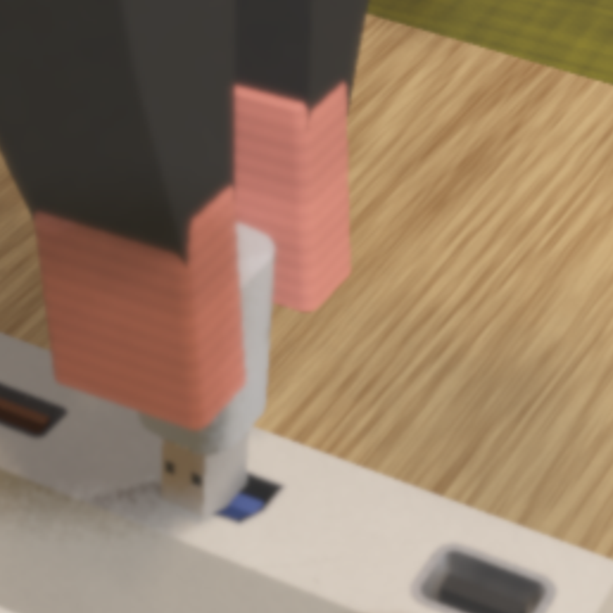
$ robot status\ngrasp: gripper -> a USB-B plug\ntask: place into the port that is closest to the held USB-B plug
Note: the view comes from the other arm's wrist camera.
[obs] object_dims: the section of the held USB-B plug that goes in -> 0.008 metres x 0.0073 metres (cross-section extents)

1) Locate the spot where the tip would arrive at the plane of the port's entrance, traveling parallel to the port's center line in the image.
(199, 502)
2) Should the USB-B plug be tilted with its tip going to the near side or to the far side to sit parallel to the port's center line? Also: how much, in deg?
3° to the near side
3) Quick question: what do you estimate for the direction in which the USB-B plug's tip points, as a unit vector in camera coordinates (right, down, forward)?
[-0.09, 0.78, 0.62]
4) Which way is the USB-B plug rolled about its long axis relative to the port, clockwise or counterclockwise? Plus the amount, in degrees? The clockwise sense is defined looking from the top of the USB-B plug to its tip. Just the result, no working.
1° clockwise
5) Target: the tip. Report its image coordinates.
(199, 490)
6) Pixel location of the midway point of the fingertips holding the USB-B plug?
(208, 325)
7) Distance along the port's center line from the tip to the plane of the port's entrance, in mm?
2 mm
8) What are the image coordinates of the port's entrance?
(234, 494)
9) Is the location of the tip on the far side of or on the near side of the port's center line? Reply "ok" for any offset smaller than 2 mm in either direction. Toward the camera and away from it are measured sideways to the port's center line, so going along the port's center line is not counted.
ok
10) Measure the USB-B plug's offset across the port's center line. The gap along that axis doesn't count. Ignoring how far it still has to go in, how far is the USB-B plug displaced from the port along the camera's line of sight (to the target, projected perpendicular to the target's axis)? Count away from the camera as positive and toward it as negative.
-1 mm
